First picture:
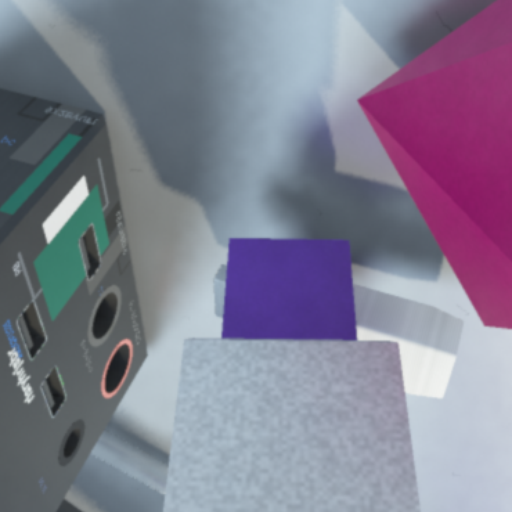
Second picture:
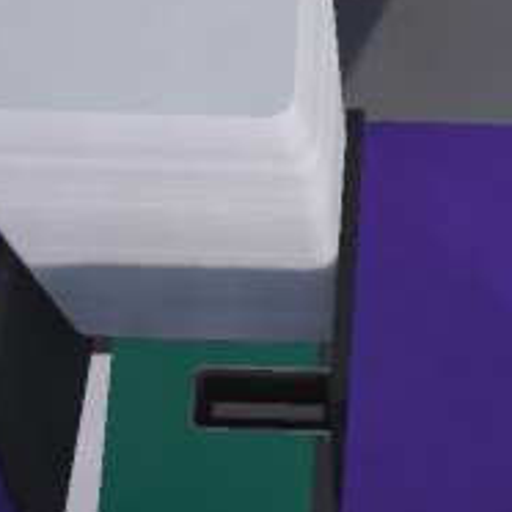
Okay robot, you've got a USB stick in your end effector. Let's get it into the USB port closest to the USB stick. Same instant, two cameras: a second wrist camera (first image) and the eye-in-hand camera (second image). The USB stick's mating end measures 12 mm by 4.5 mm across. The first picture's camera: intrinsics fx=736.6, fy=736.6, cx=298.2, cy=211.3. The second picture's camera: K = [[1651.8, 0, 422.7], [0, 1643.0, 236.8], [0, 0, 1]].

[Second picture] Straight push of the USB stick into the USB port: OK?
Yes. It's lined up and straight, so push it straight in.
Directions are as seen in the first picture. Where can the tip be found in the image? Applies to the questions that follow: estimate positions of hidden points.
(218, 290)
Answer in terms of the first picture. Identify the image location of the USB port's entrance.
(90, 252)
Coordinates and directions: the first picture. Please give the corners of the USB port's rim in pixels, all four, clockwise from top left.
(91, 223), (100, 264), (88, 280), (78, 240)
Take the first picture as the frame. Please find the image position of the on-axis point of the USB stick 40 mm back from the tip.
(409, 347)
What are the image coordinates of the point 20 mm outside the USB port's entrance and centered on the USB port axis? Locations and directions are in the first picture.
(176, 278)
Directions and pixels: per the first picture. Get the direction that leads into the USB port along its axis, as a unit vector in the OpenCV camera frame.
[-0.95, -0.25, 0.20]
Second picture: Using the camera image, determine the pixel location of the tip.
(232, 312)
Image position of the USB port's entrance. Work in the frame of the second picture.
(267, 399)
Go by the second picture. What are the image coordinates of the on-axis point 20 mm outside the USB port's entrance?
(247, 344)
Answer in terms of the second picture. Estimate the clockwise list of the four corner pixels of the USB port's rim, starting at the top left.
(196, 368), (342, 372), (339, 431), (192, 426)
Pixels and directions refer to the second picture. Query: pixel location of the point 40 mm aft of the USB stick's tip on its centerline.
(148, 93)
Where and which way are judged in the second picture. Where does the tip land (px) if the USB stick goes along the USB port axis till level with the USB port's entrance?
(265, 400)
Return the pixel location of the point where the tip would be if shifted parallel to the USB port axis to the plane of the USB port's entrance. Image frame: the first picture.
(89, 252)
